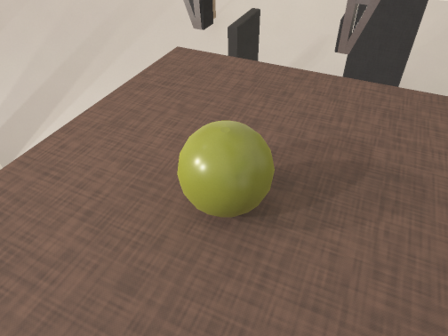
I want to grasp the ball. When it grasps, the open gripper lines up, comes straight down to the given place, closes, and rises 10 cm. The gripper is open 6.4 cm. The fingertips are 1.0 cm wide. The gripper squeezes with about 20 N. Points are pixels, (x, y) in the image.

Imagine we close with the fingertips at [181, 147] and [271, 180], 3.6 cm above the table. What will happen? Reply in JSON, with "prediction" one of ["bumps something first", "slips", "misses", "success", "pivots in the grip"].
{"prediction": "success"}
